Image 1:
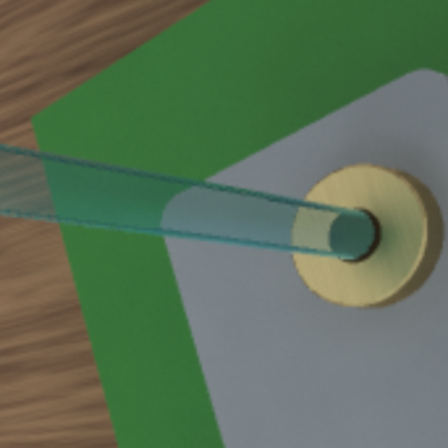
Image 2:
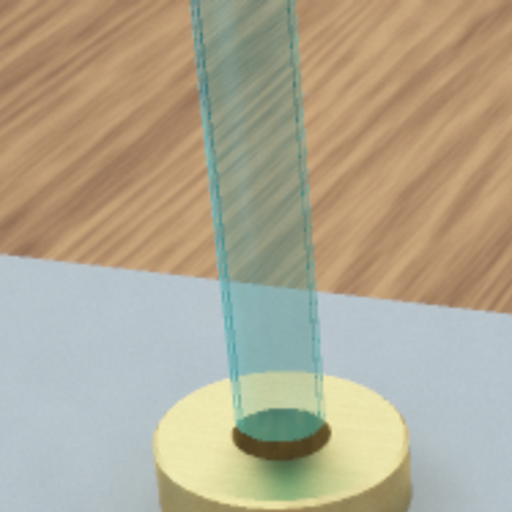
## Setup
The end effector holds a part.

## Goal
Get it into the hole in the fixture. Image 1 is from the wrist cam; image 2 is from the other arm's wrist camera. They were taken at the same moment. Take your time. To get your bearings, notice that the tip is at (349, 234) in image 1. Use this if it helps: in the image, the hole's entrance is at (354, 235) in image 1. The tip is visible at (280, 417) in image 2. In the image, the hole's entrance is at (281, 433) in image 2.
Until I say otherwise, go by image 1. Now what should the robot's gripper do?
It's lined up and straight, so push it straight in.
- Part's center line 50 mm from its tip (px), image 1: (128, 199)
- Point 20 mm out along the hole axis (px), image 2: (258, 188)
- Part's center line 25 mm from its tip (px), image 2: (251, 99)
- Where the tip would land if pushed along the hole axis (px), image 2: (281, 434)
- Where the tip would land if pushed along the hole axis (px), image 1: (354, 235)
